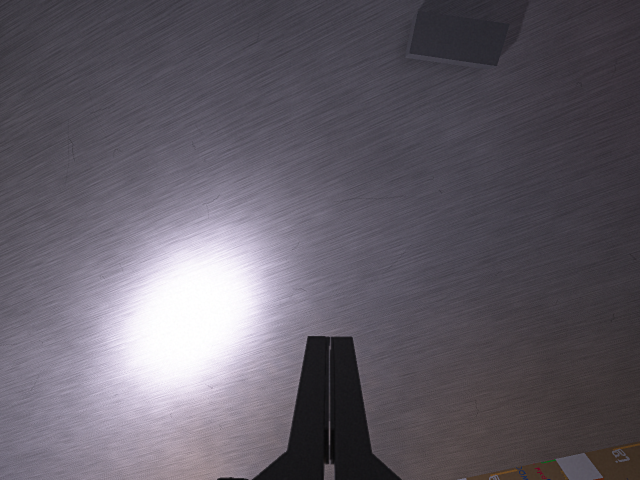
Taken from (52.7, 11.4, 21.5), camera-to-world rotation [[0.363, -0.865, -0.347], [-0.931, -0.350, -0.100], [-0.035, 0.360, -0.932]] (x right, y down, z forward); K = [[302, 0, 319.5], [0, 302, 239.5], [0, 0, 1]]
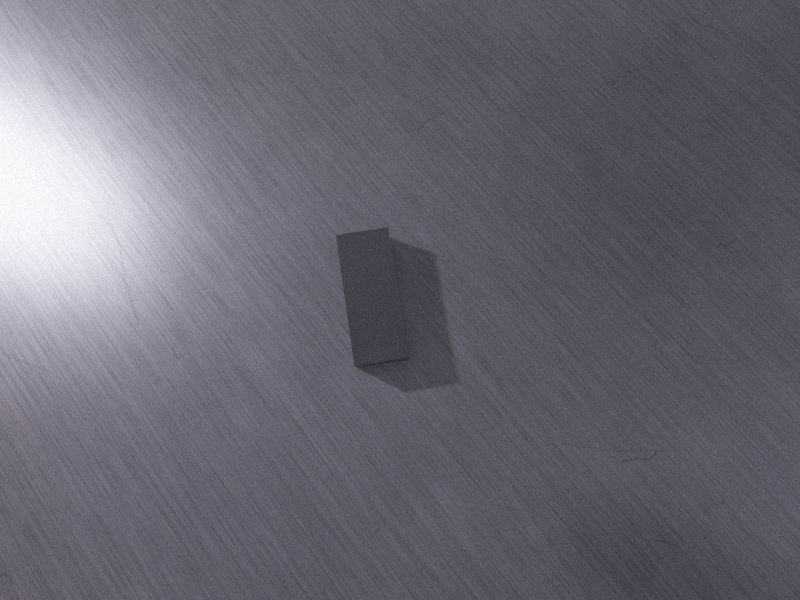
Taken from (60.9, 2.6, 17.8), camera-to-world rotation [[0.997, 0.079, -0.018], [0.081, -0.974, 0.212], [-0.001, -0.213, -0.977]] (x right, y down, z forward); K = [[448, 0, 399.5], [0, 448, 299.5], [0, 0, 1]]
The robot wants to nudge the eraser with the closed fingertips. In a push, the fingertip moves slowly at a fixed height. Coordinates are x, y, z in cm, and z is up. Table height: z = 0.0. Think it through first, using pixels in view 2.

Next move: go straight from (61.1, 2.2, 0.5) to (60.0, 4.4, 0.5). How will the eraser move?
Center of mass: (372, 297)
Path: (404, 409) to (382, 349)
Looking along the push, its line passes 0.3 cm left of the center of mass.
That leaves almost no lever to turn it.
Answer: It slides along with almost no turn.
